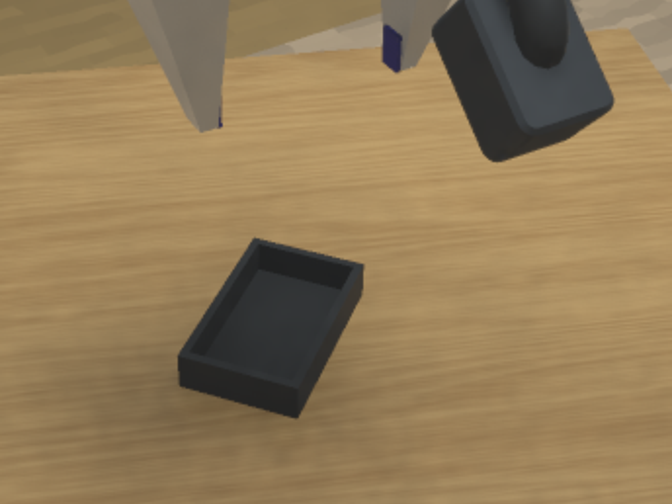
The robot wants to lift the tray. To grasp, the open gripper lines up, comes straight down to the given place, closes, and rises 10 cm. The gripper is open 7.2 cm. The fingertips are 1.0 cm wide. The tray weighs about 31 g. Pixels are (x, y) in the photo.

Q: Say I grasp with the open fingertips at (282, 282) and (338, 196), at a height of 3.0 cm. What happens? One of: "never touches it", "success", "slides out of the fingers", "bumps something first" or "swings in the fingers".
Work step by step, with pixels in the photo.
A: Way in: clear.
Between the pads: nothing. They close 1.1 cm short of it.
Answer: never touches it
